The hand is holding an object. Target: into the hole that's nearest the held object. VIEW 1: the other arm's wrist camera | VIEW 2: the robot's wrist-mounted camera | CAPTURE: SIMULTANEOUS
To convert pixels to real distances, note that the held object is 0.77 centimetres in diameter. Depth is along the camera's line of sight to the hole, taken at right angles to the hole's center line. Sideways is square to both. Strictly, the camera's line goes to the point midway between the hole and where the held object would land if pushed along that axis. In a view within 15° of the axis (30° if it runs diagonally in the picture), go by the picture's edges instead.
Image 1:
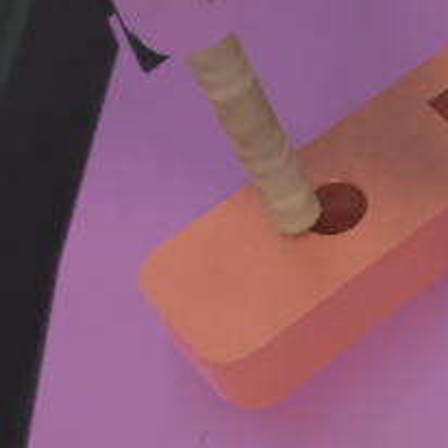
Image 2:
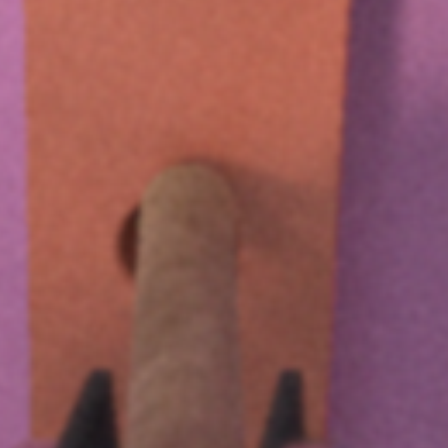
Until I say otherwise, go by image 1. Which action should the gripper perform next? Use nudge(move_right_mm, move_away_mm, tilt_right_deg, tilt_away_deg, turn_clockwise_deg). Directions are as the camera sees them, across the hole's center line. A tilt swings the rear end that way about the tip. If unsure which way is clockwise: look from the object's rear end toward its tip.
nudge(5.6, 0.9, 3, -7, 0)
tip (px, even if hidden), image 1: [298, 217]
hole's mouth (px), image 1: [333, 206]
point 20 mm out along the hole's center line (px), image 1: [305, 134]
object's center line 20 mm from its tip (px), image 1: [256, 136]
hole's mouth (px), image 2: [178, 249]
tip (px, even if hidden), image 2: [187, 201]
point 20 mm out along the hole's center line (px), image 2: [142, 366]
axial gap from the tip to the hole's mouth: 1.8 mm
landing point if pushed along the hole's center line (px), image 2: [190, 192]
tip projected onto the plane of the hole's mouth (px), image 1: [301, 224]
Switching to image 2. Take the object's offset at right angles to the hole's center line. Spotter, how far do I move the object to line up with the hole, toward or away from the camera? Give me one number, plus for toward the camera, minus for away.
-5.7 mm
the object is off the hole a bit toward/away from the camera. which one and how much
toward, 5.7 mm
